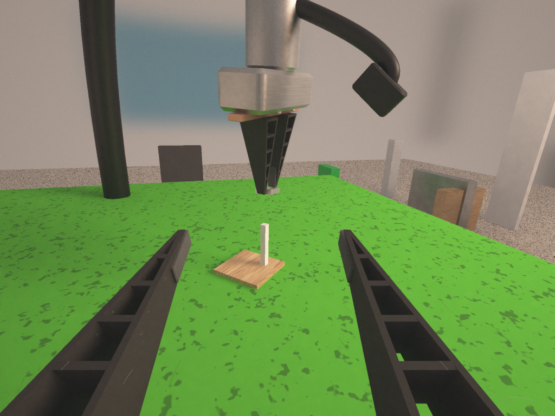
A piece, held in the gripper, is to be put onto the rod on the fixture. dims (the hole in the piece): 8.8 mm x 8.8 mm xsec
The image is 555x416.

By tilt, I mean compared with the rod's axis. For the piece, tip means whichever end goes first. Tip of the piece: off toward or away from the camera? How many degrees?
Toward, 9°
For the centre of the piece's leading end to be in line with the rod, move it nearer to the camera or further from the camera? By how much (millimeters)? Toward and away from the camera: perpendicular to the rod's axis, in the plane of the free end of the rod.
Unclear from this view: somewhere between 2 mm nearer and 12 mm further. I'd look again from closer, or from another side.
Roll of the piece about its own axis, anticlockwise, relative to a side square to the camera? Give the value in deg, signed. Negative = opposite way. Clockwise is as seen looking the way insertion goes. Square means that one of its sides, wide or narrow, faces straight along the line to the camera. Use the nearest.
-28
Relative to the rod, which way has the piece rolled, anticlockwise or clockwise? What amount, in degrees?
Anticlockwise, 4°
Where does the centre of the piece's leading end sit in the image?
[267, 193]
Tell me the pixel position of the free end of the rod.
[264, 224]
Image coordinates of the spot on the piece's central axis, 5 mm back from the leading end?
[267, 189]
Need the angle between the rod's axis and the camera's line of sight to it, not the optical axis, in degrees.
68°
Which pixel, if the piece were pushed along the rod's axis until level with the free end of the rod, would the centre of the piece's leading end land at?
[267, 225]
